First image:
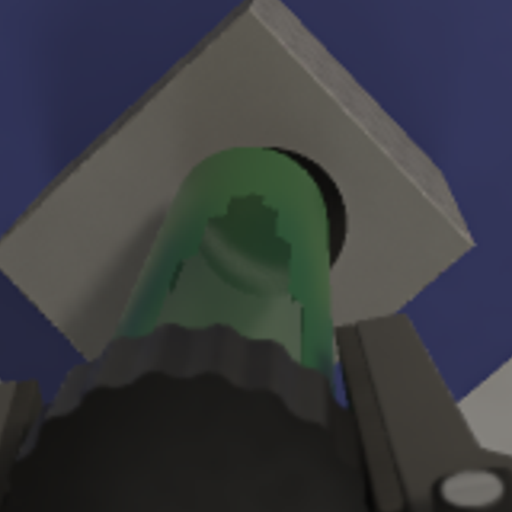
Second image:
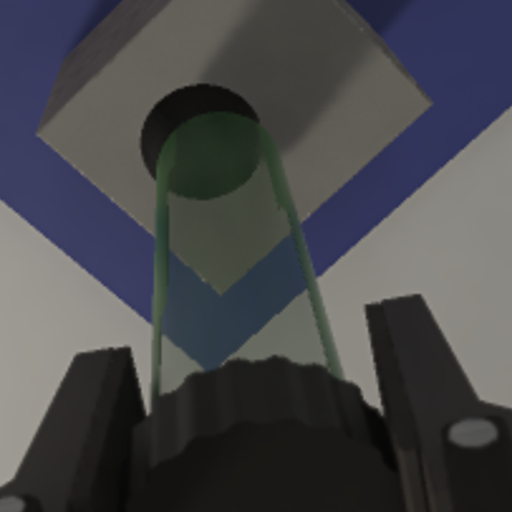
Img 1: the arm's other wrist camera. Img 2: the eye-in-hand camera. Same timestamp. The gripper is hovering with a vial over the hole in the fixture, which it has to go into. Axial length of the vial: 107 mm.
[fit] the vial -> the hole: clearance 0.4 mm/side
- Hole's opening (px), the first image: (269, 222)
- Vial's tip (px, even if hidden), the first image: (248, 221)
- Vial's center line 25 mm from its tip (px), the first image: (240, 265)
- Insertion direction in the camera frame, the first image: [0.09, -0.14, 0.99]
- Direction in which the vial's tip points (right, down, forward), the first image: [0.09, -0.14, 0.99]
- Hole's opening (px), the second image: (202, 143)
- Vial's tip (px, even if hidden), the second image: (219, 169)
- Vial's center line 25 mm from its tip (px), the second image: (226, 220)
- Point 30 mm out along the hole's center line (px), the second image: (207, 199)
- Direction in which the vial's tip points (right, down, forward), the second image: [-0.09, -0.32, 0.94]
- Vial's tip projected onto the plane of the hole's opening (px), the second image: (217, 153)
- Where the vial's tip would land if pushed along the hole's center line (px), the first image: (251, 208)
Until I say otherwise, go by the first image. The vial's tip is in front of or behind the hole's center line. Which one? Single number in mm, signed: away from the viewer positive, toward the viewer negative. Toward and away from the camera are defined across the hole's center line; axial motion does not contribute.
-2.1
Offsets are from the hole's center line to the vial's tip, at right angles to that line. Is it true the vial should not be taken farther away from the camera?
No
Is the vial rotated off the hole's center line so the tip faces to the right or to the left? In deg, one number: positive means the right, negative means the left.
0.0
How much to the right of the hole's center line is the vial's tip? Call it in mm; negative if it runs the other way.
-3.7
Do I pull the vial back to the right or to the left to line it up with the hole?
right
